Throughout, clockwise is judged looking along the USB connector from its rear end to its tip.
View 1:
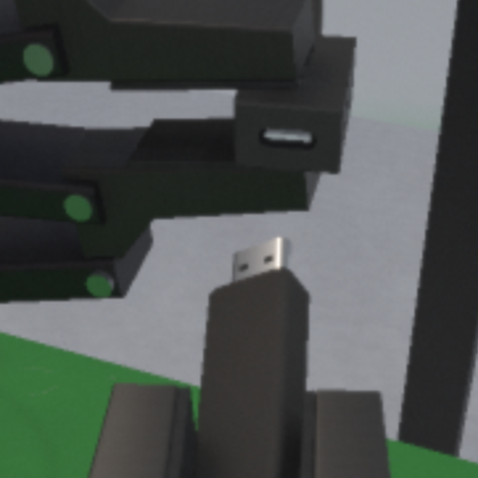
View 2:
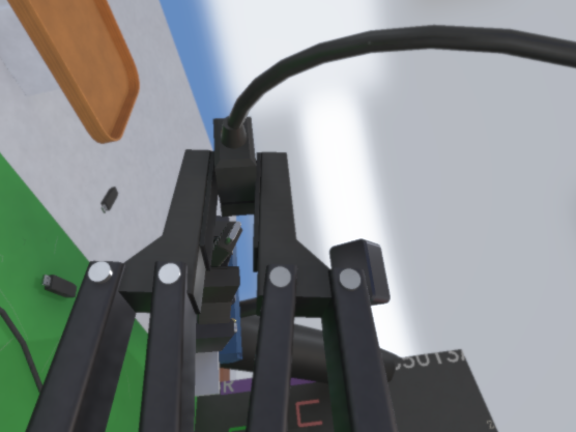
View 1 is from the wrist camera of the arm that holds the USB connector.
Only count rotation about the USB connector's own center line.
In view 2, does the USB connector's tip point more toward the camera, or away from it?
toward

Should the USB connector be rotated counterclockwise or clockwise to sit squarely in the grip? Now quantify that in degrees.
28 degrees clockwise

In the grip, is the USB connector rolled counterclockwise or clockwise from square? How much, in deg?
28 degrees counterclockwise
